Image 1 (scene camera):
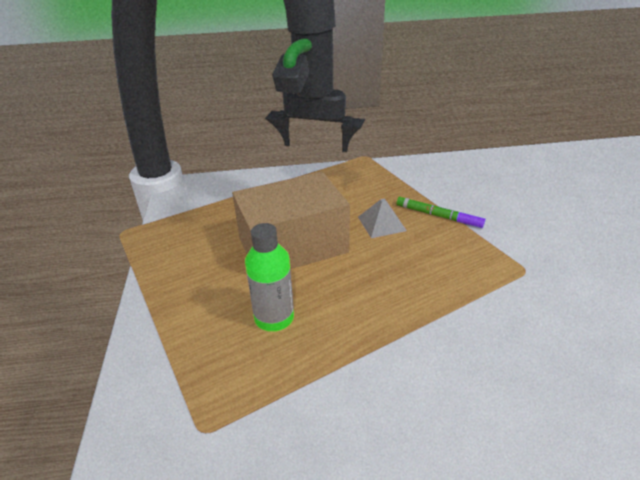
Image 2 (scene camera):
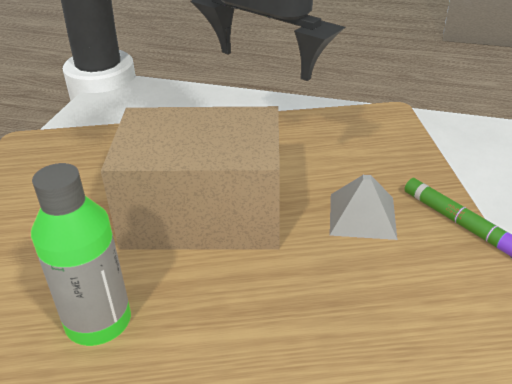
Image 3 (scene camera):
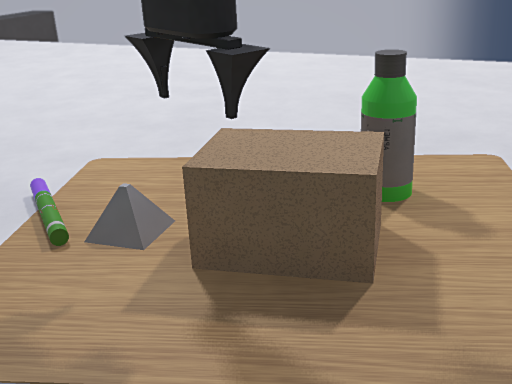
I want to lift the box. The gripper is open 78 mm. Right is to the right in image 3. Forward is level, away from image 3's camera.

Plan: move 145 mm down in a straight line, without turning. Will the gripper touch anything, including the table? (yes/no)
yes
